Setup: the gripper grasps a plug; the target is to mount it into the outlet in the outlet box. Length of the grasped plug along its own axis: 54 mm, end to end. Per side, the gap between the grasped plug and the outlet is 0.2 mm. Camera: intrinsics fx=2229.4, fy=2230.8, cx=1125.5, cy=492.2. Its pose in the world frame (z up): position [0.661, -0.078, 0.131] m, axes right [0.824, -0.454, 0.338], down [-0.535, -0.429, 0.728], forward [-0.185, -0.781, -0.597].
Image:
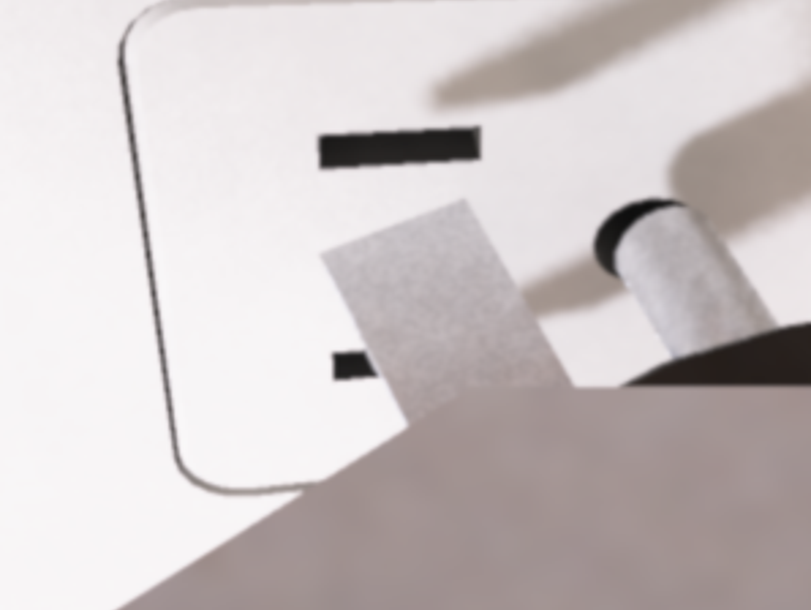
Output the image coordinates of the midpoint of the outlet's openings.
(520, 250)
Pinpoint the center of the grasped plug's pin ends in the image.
(538, 288)
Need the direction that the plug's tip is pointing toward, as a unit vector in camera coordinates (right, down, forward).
[-0.51, -0.69, 0.51]
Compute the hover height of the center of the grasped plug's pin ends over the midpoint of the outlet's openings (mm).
3.5 mm
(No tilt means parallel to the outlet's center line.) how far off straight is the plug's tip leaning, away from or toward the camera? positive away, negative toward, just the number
-3°
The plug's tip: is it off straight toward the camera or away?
Toward, by 3°.
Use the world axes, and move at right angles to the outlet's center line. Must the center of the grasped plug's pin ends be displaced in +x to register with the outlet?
no
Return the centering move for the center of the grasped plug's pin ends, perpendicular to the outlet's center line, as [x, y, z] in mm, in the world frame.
[-0.7, -0.5, 0.0]
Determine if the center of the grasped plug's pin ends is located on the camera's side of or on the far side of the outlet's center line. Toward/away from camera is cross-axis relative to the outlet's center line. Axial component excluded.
camera's side
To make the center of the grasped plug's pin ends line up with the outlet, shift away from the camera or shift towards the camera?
away
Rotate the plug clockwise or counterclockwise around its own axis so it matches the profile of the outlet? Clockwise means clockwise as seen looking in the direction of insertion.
clockwise
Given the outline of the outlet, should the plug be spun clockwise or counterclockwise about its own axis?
clockwise
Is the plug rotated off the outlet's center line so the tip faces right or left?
left
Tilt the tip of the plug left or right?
Right
